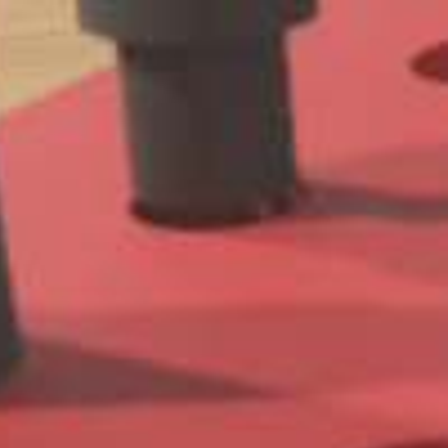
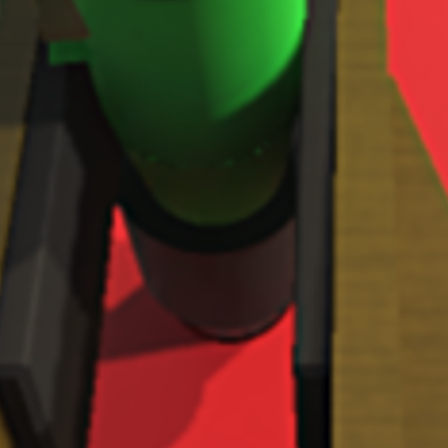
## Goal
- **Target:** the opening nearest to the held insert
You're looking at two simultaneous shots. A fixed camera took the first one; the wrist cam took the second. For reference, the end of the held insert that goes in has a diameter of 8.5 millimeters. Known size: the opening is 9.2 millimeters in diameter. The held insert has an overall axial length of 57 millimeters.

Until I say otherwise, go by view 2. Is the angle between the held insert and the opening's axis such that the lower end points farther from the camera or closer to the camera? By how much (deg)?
farther, 5.4°
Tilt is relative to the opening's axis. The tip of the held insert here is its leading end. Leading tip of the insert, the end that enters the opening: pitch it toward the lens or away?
Toward the lens
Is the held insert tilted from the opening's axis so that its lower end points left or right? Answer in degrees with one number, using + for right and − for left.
-1.0
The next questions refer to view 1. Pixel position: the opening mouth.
(218, 200)
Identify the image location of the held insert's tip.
(215, 189)
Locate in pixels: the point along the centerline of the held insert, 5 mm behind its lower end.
(206, 89)
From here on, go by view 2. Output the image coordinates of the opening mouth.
(232, 281)
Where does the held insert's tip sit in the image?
(233, 278)
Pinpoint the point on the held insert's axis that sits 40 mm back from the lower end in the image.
(197, 46)
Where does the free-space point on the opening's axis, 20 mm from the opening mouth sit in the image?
(206, 160)
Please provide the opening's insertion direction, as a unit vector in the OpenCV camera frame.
[0.01, 0.57, 0.82]
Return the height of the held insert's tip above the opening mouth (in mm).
0.5 mm
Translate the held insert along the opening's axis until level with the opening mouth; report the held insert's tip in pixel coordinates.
(234, 281)
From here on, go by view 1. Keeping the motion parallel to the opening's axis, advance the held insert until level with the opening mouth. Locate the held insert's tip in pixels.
(216, 199)
